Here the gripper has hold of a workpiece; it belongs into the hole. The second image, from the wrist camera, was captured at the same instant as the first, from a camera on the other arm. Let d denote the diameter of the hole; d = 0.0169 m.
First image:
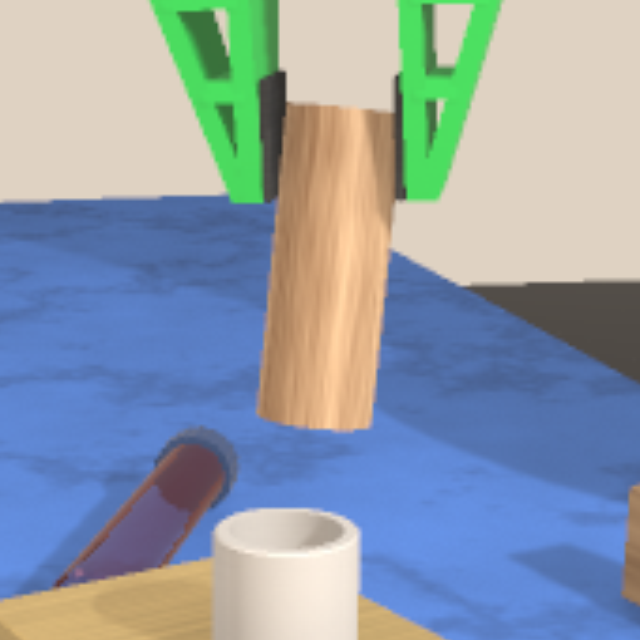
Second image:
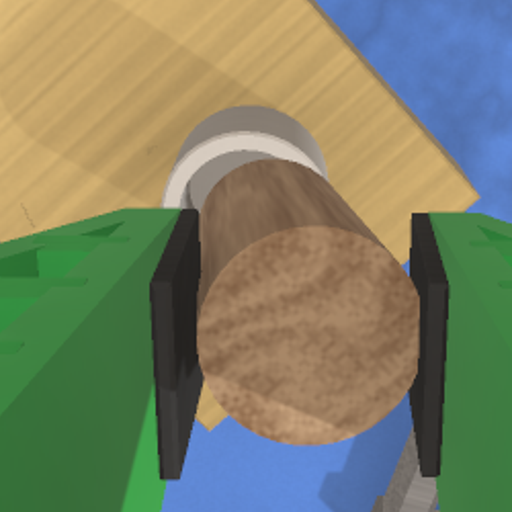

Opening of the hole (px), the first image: (286, 529)
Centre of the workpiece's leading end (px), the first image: (313, 419)
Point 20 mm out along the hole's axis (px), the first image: (287, 396)
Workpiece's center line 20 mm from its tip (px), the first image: (328, 281)
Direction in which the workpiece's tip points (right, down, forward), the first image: [-0.09, 0.98, 0.15]
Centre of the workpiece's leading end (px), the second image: (273, 232)
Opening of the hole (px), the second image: (247, 215)
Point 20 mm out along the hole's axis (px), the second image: (242, 265)
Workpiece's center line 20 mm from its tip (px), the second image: (287, 269)
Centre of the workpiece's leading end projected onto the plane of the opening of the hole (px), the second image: (275, 196)
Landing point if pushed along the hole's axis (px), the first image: (312, 525)
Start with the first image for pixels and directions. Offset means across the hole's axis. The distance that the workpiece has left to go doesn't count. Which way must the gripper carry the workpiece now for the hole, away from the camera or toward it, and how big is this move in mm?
Toward the camera, 2 mm.
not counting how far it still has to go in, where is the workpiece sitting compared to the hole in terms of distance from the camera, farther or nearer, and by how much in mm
farther, 2 mm
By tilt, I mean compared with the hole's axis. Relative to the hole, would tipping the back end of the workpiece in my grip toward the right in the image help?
No
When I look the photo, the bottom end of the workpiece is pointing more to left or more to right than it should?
left
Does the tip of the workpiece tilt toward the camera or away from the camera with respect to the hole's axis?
Toward
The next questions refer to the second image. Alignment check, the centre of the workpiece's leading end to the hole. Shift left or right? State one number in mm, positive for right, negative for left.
-3
